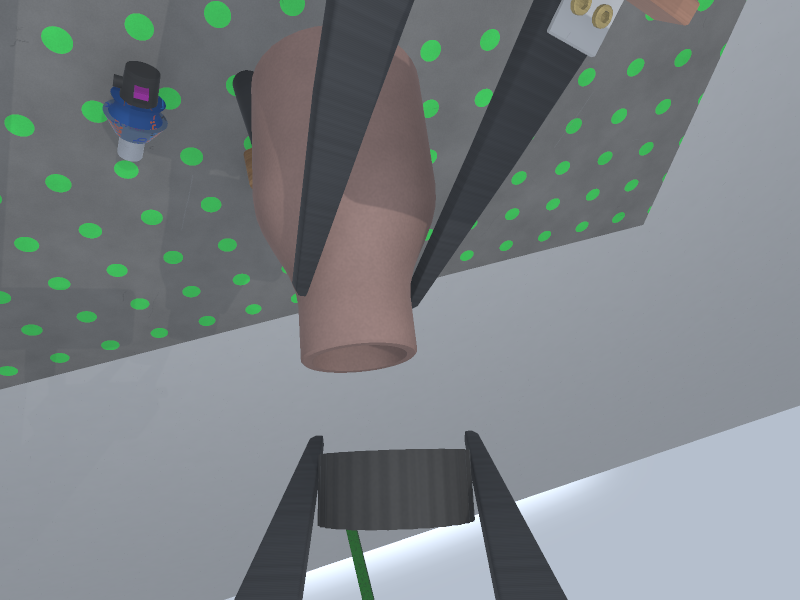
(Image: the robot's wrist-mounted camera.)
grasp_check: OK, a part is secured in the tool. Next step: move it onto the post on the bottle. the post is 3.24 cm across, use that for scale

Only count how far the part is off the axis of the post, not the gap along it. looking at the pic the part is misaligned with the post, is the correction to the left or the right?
to the left

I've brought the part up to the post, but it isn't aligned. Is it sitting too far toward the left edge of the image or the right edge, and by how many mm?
The right edge, 6.9 mm

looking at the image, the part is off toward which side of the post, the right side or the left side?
the right side

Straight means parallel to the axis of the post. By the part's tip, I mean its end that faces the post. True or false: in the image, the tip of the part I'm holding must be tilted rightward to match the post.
False

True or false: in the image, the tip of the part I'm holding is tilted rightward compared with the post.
True

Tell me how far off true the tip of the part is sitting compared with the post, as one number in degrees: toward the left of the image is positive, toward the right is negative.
-4°

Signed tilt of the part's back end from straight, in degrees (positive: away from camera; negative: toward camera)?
+3°

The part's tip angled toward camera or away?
toward

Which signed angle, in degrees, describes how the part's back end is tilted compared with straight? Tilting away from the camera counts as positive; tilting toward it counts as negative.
+3°
